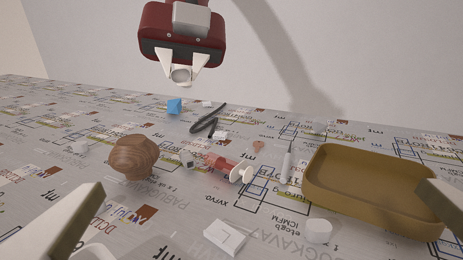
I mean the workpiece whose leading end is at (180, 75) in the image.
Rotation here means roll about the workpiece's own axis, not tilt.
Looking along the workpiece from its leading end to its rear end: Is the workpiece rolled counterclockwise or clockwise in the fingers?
Counterclockwise
